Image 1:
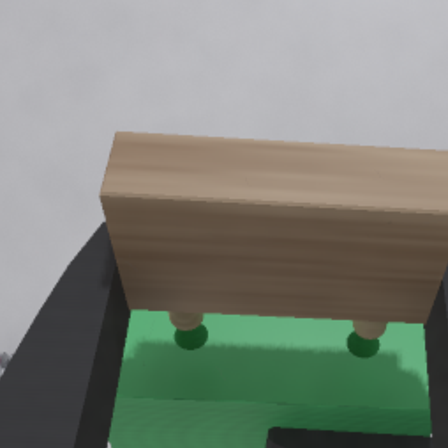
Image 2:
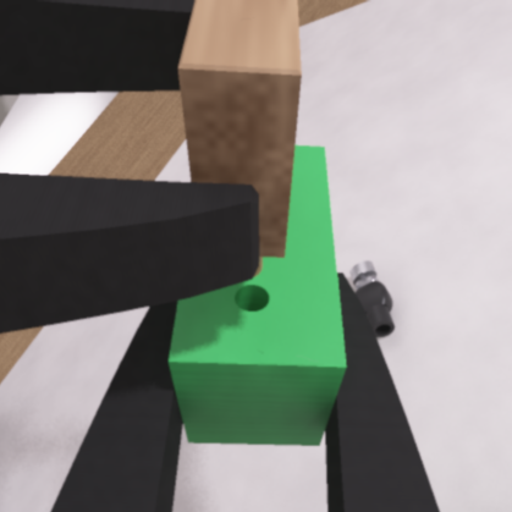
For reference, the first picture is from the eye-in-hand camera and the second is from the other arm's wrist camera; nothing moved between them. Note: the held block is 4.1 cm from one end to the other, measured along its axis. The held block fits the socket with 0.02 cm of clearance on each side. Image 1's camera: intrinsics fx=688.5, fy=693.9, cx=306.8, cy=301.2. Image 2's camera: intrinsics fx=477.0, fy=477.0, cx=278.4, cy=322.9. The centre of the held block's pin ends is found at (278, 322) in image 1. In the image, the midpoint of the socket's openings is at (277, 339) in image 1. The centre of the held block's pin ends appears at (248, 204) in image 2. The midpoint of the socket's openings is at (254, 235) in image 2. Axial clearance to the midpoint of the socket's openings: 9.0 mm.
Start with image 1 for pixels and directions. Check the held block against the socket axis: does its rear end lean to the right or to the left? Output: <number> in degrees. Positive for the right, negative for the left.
0

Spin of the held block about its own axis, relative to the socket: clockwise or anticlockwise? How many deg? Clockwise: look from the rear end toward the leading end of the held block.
0°

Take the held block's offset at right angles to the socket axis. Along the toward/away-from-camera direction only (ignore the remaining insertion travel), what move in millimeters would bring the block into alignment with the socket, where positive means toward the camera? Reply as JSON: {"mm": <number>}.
{"mm": -1.6}

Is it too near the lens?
Yes

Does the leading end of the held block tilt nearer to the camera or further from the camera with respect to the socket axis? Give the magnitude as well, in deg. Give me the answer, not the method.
0°

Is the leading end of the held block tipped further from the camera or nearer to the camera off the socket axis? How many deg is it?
0°
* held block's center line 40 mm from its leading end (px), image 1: (285, 177)
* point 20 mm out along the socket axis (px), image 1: (280, 282)
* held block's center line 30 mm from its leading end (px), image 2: (248, 58)
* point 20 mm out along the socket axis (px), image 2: (256, 160)
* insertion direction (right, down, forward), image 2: [-0.06, 0.59, 0.81]
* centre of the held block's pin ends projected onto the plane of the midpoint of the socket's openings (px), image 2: (247, 235)
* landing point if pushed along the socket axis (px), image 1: (277, 345)

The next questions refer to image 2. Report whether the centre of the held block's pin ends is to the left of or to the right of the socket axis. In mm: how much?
left, 1.6 mm
